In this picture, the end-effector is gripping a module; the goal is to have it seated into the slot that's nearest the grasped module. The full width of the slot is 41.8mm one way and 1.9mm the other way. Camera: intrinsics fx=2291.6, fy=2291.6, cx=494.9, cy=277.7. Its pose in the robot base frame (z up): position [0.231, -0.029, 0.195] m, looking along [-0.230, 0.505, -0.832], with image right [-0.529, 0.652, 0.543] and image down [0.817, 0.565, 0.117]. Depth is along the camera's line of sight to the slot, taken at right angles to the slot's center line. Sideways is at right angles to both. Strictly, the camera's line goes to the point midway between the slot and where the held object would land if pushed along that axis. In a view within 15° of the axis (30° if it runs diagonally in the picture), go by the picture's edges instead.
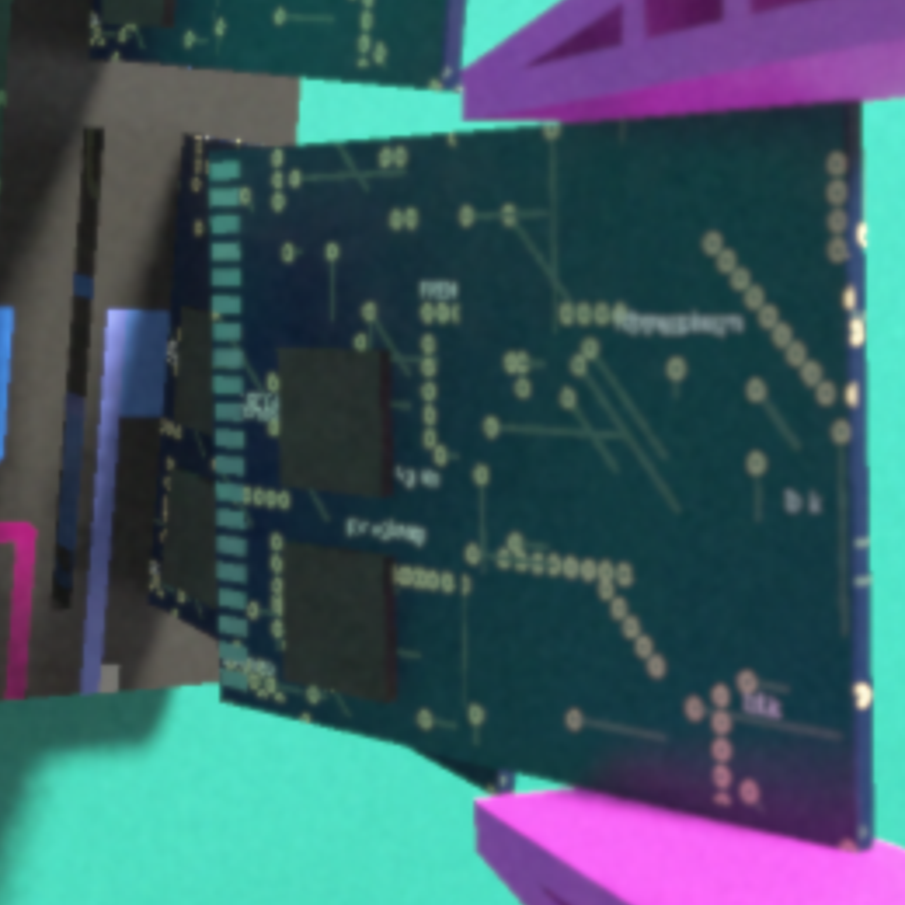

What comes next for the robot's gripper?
Swing the module's rear end 9° down in the image and 5° toward the camera, pivoting on its tip. Roll it 2° clockwise, as seen from its rear end. Then guide it straight in.
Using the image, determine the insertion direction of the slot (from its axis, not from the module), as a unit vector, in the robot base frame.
[0.00, 0.00, -1.00]
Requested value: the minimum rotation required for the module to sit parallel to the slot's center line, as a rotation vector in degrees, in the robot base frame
[2, 10, 0]
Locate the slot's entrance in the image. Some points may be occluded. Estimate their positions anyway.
(77, 370)
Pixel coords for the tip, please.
(221, 426)
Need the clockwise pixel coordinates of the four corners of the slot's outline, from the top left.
(84, 126), (105, 127), (71, 609), (50, 610)
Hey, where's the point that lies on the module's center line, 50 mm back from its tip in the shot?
(698, 464)
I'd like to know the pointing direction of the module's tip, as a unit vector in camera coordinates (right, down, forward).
[-0.65, 0.00, 0.76]
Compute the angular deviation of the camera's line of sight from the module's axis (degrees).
34°
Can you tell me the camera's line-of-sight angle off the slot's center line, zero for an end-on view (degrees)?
24°
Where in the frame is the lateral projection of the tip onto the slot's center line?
(221, 426)
